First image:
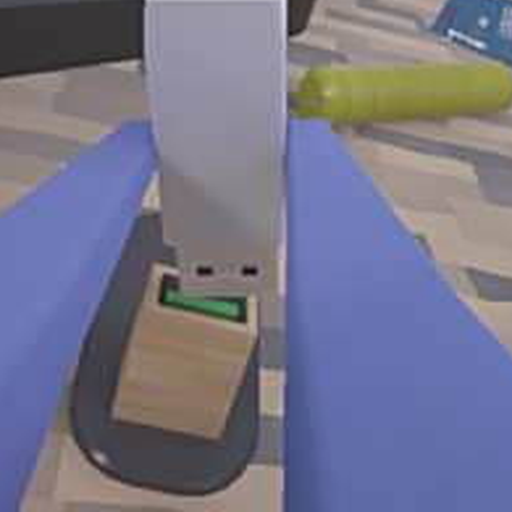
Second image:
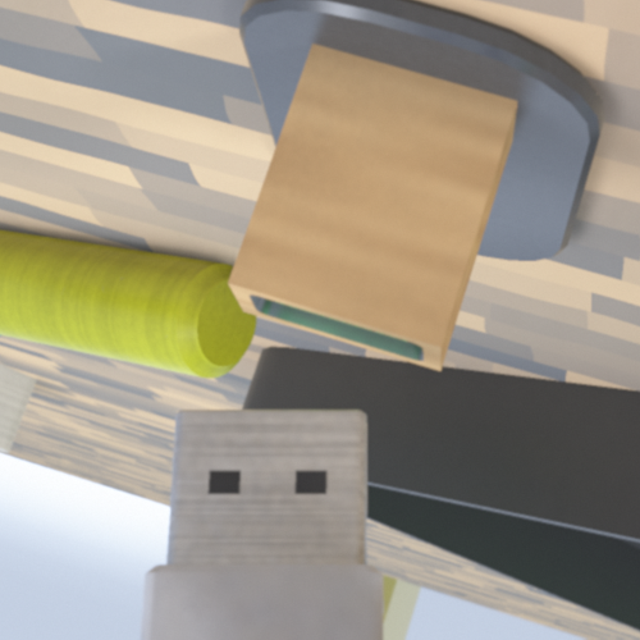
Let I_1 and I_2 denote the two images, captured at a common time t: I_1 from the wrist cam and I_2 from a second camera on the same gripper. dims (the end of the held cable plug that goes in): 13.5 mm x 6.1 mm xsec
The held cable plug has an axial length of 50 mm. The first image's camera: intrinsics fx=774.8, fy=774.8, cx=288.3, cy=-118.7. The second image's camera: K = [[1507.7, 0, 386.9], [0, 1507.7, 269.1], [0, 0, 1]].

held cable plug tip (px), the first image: (230, 277)
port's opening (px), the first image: (204, 298)
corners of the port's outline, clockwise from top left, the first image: (161, 272), (248, 292), (248, 325), (156, 304)
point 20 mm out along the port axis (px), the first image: (242, 186)
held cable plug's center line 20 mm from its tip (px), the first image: (225, 173)
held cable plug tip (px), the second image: (273, 423)
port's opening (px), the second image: (337, 328)
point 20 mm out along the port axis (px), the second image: (253, 582)
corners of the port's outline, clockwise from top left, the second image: (247, 292), (422, 345), (424, 362), (257, 312)
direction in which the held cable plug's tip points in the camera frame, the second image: [0.00, -0.90, 0.44]
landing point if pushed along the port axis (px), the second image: (312, 307)
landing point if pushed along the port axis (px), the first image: (212, 328)
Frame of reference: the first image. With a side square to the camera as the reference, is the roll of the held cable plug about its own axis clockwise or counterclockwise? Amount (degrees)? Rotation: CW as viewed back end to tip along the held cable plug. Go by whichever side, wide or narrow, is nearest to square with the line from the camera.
clockwise, 6.4°
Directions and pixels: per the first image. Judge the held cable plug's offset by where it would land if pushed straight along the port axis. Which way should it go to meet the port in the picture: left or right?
Left
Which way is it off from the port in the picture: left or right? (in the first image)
Right
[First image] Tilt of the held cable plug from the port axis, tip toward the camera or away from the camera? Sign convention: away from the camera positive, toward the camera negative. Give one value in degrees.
+14.8
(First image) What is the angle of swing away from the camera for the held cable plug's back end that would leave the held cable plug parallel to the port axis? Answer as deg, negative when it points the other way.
+14.8
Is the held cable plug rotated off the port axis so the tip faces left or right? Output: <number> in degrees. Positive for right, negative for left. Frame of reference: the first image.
+15.0
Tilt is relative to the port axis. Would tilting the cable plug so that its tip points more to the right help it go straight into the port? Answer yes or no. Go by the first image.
no
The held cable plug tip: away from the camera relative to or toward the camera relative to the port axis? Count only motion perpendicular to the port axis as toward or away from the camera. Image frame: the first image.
toward
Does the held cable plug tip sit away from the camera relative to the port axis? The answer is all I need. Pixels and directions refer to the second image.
no
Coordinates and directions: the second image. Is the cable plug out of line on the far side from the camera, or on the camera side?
On the camera side, 4.7 mm.
